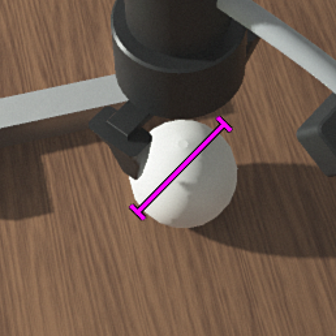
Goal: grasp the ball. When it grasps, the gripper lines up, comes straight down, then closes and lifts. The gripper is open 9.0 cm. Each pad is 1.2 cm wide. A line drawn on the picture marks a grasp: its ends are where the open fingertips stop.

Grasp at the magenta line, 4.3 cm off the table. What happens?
It's held firmly, and lifts cleanly.
